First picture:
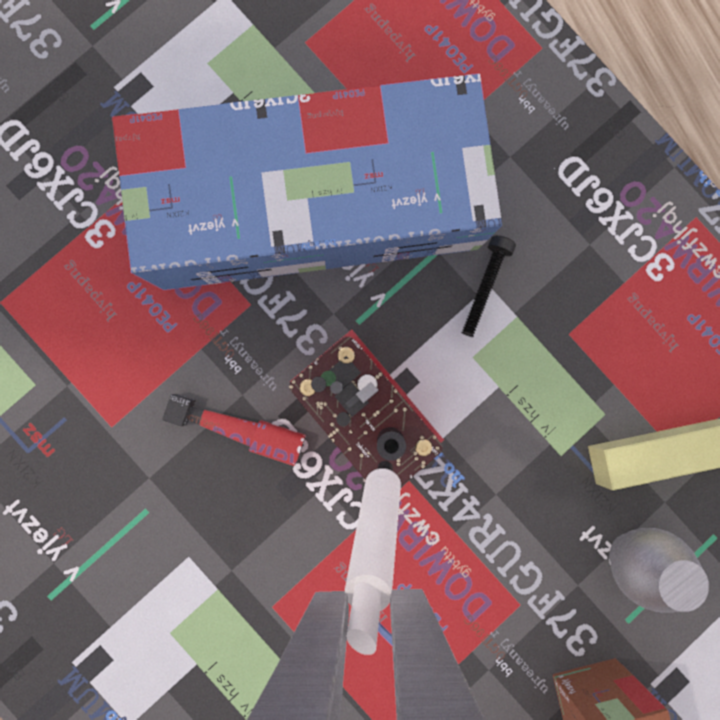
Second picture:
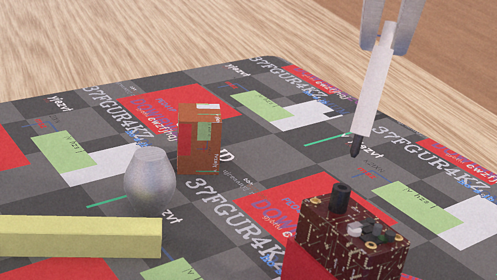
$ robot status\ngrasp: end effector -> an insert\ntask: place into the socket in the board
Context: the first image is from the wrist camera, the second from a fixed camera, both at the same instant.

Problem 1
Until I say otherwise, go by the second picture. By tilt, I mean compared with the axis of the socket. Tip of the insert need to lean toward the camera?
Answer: No
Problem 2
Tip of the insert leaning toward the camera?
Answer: Yes
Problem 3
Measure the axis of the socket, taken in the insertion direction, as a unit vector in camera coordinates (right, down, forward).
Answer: [-0.14, 0.90, 0.42]
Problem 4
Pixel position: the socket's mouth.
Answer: (342, 187)
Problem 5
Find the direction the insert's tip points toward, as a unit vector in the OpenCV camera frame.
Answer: [-0.25, 0.96, 0.11]
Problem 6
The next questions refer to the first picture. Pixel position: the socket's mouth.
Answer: (391, 446)
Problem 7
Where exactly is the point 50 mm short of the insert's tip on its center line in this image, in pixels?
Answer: (370, 579)
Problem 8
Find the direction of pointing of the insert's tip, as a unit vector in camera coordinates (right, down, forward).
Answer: [0.11, -0.33, 0.94]
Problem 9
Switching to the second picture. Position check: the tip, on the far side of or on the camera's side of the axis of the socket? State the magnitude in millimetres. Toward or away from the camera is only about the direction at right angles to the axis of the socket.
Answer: Far side, 2.9 mm
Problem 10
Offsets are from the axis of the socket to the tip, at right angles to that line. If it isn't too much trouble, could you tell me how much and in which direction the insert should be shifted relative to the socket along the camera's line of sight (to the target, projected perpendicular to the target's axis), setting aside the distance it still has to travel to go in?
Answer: 2.9 mm toward the camera
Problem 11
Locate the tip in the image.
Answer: (352, 157)
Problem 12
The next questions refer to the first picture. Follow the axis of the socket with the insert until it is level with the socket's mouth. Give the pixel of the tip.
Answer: (385, 454)
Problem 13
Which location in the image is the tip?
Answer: (385, 463)
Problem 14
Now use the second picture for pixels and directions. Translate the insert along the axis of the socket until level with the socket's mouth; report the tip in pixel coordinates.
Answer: (346, 185)
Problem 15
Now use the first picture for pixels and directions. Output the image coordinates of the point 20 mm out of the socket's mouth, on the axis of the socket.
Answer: (393, 456)
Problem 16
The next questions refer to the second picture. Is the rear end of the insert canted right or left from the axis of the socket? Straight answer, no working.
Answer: Right
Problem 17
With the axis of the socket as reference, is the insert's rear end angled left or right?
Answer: Right
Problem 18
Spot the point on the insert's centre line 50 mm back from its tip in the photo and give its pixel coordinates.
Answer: (381, 57)
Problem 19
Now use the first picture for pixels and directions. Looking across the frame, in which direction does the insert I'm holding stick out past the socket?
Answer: To the left.
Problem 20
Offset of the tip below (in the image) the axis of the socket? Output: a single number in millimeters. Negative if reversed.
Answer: +2.6
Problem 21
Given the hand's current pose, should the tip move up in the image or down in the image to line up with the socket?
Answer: Up
